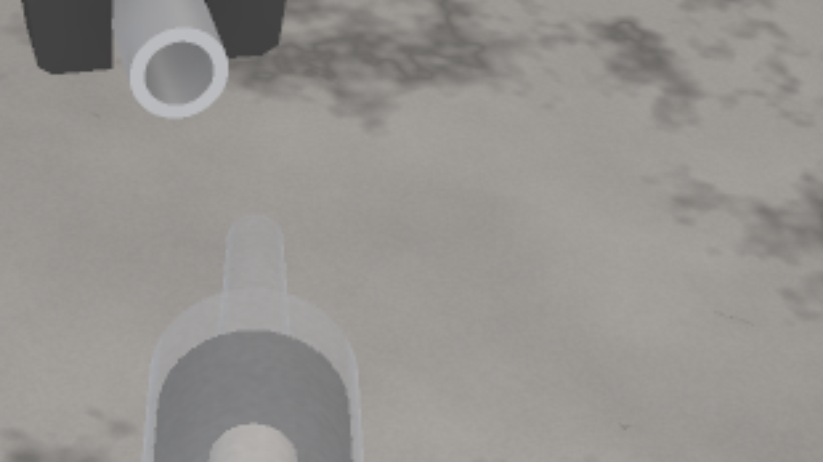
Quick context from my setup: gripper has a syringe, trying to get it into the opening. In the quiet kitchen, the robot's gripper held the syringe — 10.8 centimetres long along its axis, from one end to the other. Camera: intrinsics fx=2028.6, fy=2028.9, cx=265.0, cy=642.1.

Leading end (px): [255, 239]
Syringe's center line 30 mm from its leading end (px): [253, 441]
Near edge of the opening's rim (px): [168, 44]
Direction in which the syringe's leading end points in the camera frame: [0.00, -0.62, 0.78]
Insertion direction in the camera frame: [-0.22, -0.71, 0.67]
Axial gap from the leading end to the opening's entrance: 23.2 mm
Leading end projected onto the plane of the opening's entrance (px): [198, 88]

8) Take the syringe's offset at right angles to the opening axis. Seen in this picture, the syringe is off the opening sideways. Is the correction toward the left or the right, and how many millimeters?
Toward the left, 1.1 mm

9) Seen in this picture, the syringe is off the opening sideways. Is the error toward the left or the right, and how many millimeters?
Toward the right, 1.1 mm

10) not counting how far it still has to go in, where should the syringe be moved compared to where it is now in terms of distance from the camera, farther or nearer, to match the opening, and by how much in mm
nearer, 2.1 mm

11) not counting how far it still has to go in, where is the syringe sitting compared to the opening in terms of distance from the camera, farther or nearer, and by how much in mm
farther, 2.1 mm

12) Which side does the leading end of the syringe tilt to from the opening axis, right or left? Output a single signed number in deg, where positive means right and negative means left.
10

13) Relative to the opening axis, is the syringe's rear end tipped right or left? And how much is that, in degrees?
Left, 10°

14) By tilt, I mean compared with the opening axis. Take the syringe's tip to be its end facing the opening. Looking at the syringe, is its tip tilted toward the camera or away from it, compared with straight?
away

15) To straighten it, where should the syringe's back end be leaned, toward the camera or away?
It should be leaned away from the camera.
